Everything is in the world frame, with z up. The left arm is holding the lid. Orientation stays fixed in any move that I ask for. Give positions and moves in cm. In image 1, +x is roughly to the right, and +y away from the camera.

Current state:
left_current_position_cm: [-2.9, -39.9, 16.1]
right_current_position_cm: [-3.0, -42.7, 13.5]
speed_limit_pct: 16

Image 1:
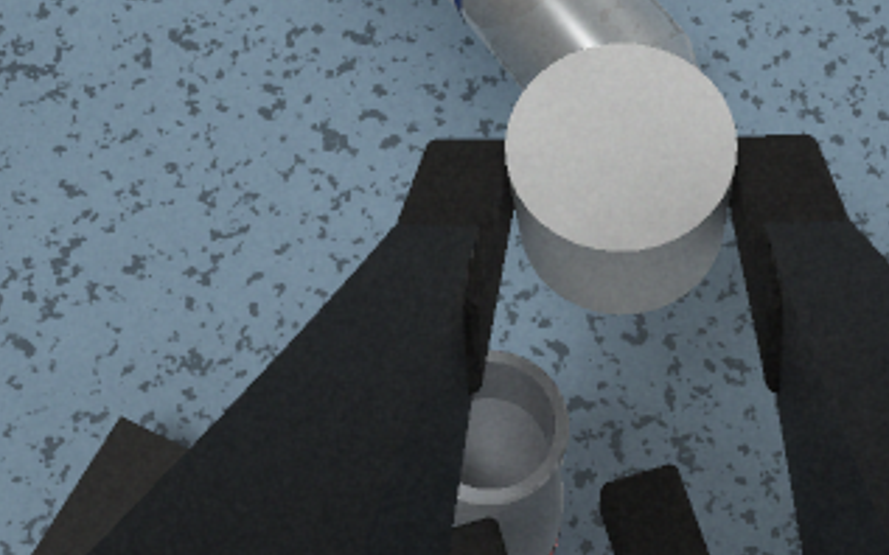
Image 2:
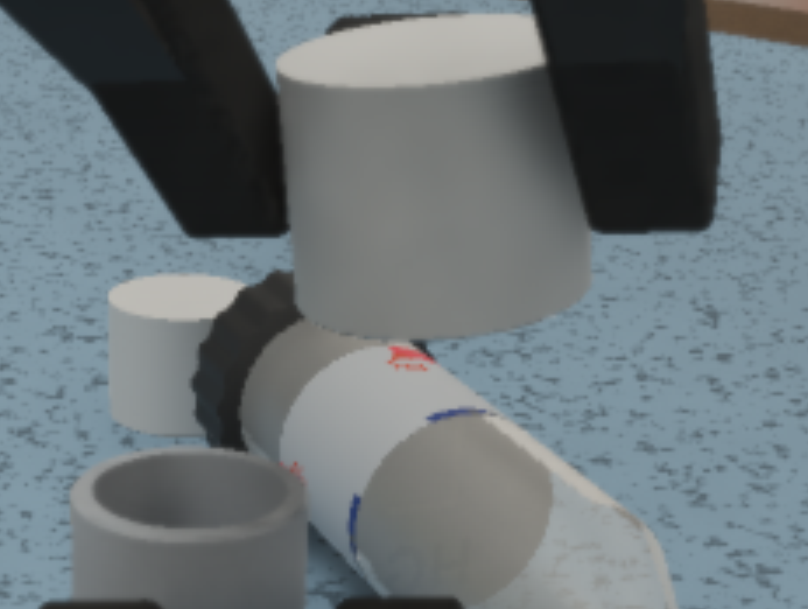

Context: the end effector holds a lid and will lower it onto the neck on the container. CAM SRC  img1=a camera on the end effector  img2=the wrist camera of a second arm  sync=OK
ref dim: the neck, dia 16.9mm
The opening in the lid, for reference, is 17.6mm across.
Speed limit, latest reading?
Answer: 16%

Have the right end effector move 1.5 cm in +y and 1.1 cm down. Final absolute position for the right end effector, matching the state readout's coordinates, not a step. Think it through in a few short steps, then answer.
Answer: Now at [-3.0, -42.7, 13.5]
Move by [0.0, 1.5, -1.1]
x: -3.0 + 0.0 = -3.0
y: -42.7 + 1.5 = -41.2
z: 13.5 - 1.1 = 12.4
=> [-3.0, -41.2, 12.4]
